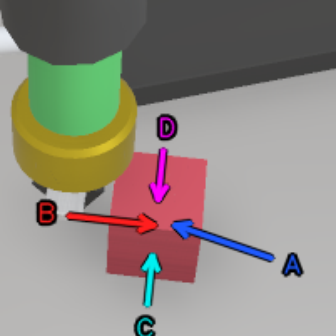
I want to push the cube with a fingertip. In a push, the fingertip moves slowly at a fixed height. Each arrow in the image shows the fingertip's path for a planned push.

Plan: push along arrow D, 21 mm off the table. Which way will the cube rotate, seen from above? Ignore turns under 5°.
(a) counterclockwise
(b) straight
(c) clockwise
b
